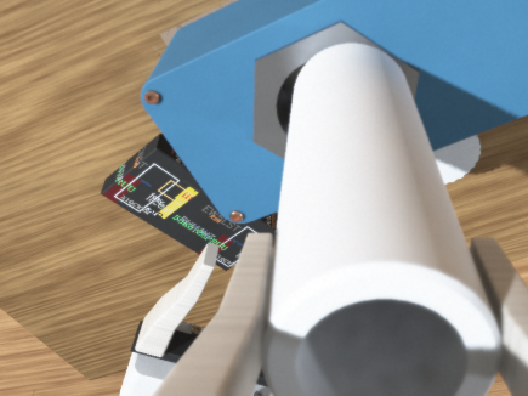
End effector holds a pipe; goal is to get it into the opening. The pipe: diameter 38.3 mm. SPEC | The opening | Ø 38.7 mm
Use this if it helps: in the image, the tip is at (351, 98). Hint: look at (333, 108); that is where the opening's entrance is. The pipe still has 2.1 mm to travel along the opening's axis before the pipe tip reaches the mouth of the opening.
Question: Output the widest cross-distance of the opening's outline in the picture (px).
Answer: 114 px
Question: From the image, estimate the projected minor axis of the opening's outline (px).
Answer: 99 px
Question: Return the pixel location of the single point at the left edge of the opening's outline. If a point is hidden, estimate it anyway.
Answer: (276, 111)
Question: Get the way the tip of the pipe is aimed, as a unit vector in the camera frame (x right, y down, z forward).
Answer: [0.01, -0.39, 0.92]
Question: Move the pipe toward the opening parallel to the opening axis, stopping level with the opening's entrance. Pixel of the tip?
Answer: (350, 95)
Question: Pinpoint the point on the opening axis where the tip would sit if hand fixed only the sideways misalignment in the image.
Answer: (333, 111)
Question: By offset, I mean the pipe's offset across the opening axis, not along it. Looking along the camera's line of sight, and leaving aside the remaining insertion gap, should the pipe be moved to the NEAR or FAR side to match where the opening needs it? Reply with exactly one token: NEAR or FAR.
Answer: FAR
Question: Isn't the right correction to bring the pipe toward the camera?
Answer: No
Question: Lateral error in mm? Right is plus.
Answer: 6.1 mm
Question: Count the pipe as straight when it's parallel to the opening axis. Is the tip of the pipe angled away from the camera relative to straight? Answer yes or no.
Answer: yes
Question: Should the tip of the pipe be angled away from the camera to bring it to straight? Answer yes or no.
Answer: no
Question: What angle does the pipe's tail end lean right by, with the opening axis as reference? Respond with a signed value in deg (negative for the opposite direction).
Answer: 0.5
